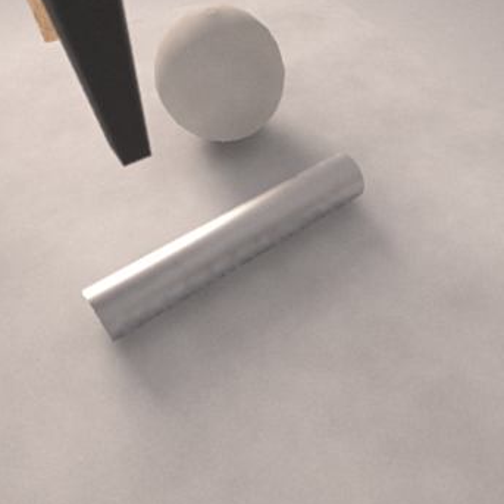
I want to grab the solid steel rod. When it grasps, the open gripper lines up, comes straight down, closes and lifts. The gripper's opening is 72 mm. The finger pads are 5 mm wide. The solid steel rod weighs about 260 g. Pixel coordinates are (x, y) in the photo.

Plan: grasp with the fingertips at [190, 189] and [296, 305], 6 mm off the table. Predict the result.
It's held firmly, and lifts cleanly.
